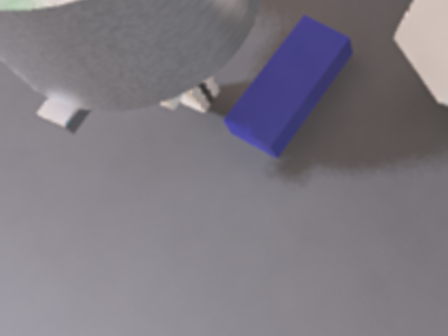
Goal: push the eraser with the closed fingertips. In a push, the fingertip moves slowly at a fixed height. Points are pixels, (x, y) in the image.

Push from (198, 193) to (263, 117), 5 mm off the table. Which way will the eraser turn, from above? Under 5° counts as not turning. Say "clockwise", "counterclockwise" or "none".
none
